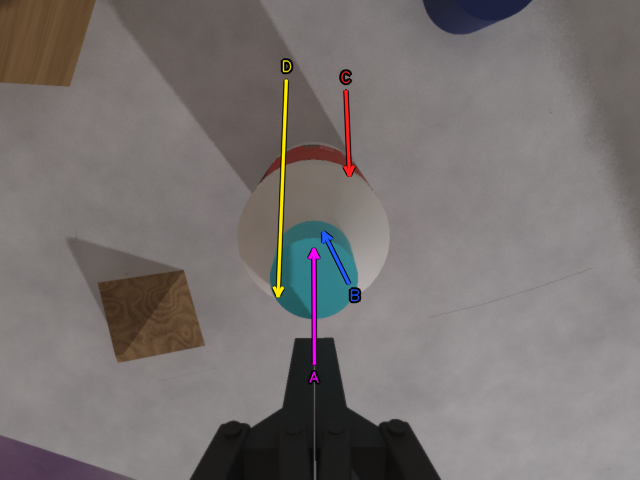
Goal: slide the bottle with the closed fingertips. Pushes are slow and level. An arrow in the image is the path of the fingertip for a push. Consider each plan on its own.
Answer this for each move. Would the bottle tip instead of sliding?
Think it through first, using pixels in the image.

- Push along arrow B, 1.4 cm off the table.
Center of mass: [313, 216]
Path: [348, 283] to [323, 233]
The push is 1.4 cm up, and the edge of the base is 3.1 cm past the center of mass.
Tipping takes table friction over about 2.2, and most tables have less.
Answer: No

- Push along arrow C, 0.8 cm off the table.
Center of mass: [313, 216]
Path: [346, 91] to [349, 174]
The push is 0.8 cm up, and the edge of the base is 3.1 cm past the center of mass.
Tipping takes table friction over about 3.9, and most tables have less.
Answer: No
